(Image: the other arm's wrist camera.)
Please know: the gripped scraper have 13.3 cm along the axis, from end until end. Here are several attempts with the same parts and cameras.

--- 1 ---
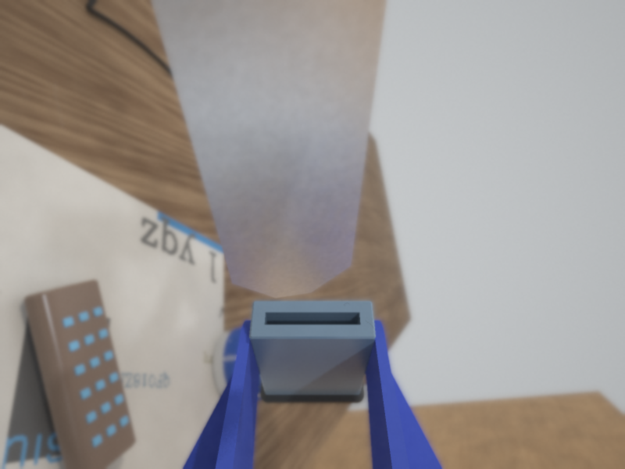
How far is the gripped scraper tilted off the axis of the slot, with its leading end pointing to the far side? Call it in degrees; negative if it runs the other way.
0
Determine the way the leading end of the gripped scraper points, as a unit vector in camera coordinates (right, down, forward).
[0.00, 0.61, 0.79]

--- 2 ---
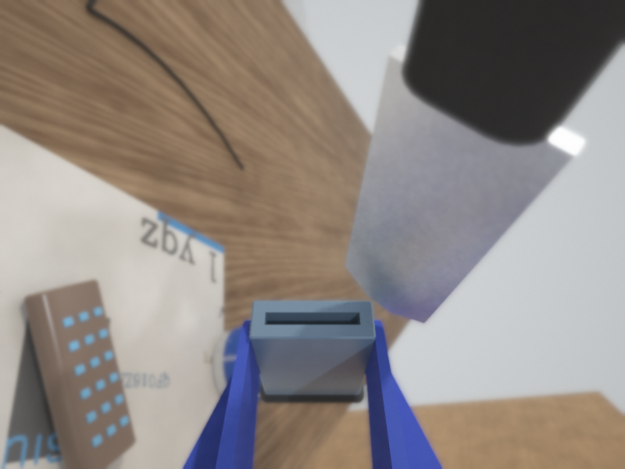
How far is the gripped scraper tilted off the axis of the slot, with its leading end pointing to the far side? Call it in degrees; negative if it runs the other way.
+10
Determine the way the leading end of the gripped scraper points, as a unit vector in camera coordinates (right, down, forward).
[-0.02, 0.46, 0.89]

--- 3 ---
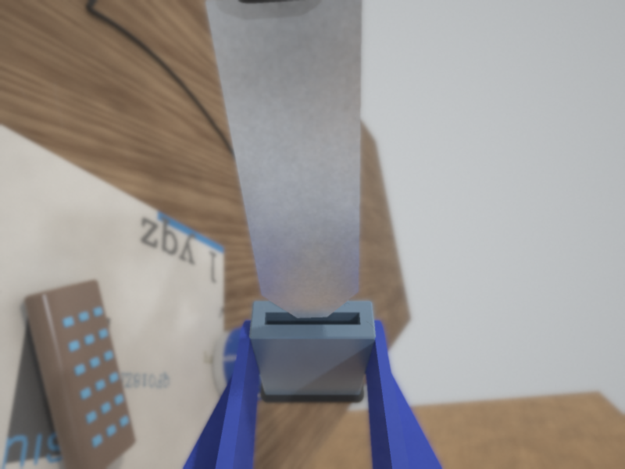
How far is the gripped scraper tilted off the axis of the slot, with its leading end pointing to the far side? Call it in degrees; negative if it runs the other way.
-14
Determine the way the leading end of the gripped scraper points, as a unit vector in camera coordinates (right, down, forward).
[0.06, 0.78, 0.62]

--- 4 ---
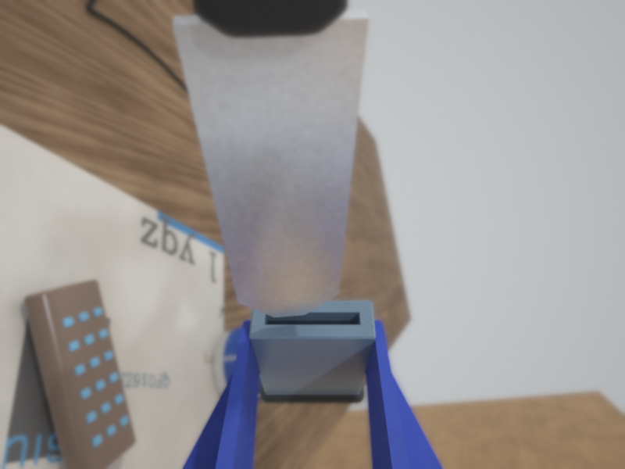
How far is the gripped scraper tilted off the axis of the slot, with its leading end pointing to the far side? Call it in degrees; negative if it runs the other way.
-2
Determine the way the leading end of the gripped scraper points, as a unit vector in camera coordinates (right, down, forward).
[-0.01, 0.64, 0.77]

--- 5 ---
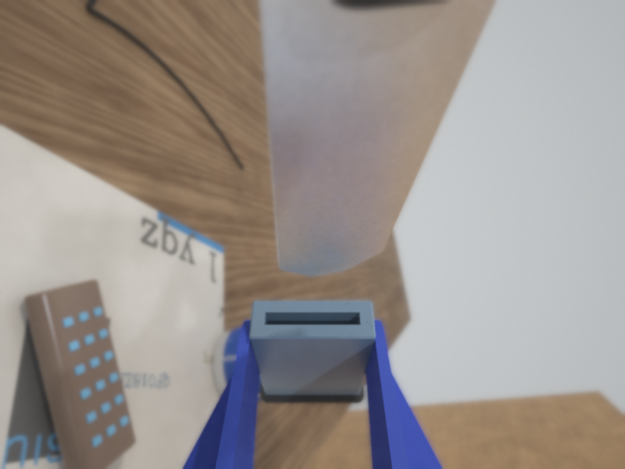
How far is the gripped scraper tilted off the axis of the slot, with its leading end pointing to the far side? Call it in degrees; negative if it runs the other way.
+11
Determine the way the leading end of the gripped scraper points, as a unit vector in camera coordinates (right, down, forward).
[-0.04, 0.45, 0.89]

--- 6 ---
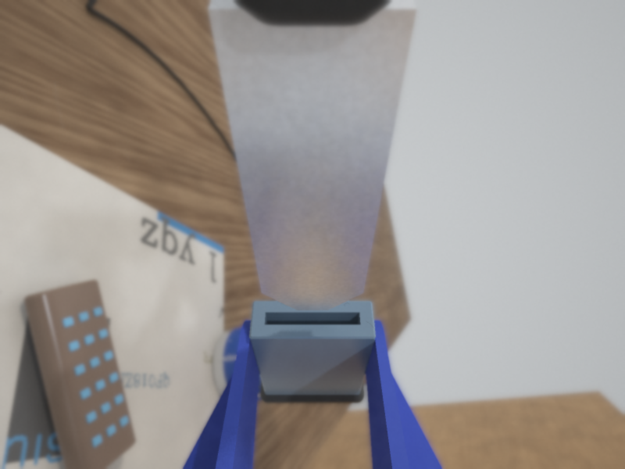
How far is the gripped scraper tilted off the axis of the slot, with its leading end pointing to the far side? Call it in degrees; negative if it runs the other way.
0
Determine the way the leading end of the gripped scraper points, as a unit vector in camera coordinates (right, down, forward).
[0.00, 0.61, 0.79]
